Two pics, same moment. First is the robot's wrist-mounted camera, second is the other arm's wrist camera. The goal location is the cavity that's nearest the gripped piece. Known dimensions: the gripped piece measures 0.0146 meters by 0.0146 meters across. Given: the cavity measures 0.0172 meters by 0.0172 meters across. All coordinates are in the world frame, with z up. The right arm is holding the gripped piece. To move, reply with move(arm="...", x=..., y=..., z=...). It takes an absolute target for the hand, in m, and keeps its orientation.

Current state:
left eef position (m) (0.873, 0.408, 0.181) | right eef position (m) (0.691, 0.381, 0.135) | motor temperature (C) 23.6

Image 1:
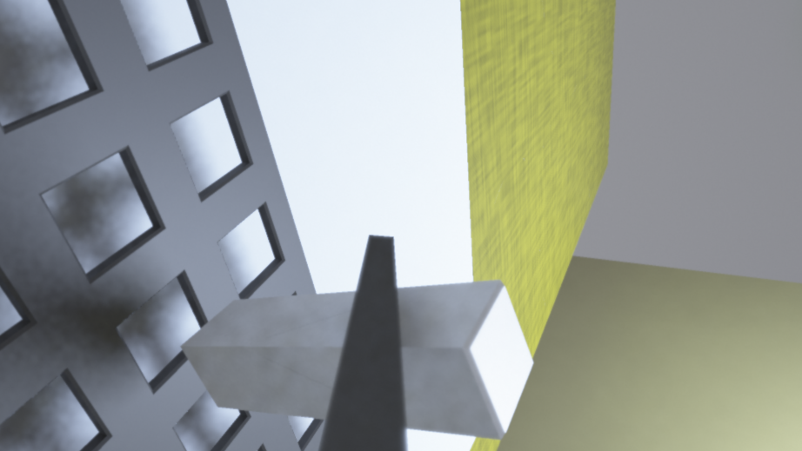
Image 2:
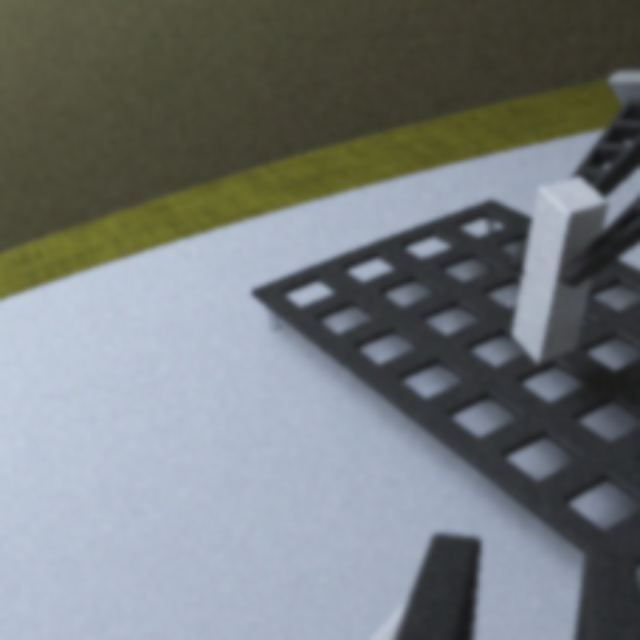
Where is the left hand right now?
(0.873, 0.408, 0.181)
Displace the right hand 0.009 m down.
move(arm="right", x=0.691, y=0.381, z=0.126)
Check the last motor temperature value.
23.6 C
